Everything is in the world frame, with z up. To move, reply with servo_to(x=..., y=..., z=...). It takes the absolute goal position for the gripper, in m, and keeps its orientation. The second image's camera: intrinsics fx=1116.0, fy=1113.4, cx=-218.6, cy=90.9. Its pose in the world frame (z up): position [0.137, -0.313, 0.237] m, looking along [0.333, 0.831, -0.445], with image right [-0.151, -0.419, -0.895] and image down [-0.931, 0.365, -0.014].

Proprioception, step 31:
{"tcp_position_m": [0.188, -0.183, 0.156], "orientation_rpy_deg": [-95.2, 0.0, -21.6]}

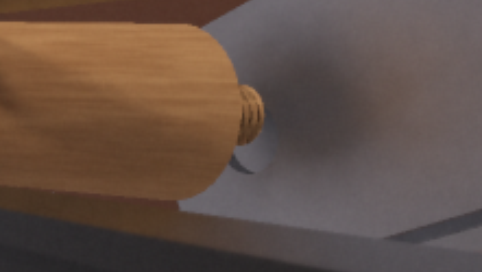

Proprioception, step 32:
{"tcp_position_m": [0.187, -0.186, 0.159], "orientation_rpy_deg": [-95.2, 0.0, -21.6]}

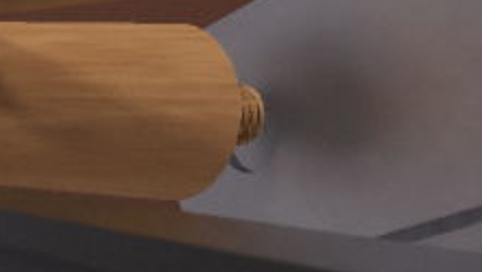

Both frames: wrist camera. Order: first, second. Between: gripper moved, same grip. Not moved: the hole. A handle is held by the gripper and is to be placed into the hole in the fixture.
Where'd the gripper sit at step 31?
[0.188, -0.183, 0.156]
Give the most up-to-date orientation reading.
[-95.2, 0.0, -21.6]
